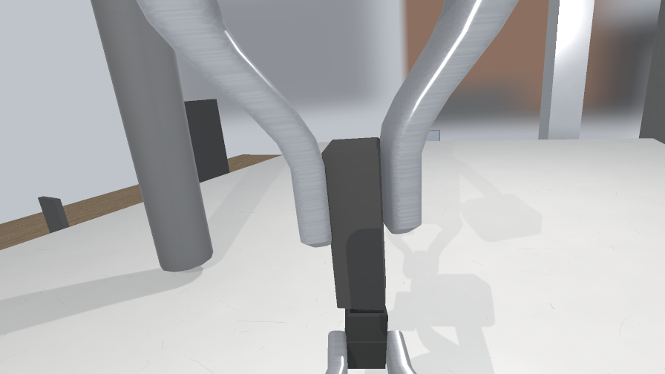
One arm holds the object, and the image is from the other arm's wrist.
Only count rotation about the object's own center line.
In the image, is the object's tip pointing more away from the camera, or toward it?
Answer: away

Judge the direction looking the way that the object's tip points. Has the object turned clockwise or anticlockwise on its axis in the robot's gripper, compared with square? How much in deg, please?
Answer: clockwise, 19 deg

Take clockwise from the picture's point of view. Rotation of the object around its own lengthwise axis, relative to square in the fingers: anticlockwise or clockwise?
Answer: clockwise

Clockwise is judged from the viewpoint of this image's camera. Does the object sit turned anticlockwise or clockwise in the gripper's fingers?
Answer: clockwise

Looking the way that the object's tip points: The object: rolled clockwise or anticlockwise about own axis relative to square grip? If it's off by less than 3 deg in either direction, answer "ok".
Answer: clockwise
